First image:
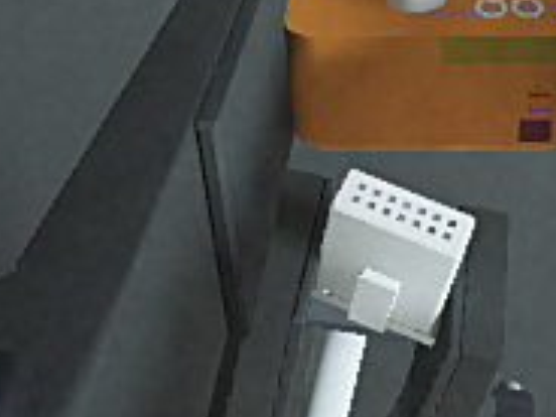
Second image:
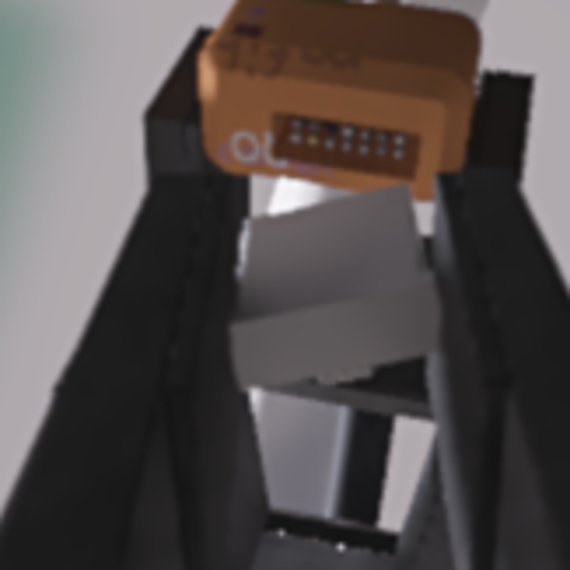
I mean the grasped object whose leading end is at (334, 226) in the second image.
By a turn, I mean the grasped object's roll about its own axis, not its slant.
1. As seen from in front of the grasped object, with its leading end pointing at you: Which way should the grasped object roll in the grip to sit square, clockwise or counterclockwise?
counterclockwise
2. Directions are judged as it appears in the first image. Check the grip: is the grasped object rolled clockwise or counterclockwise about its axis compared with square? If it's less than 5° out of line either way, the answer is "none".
clockwise
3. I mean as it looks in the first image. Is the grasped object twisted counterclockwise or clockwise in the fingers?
clockwise
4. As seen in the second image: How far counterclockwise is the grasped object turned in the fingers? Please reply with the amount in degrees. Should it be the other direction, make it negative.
13
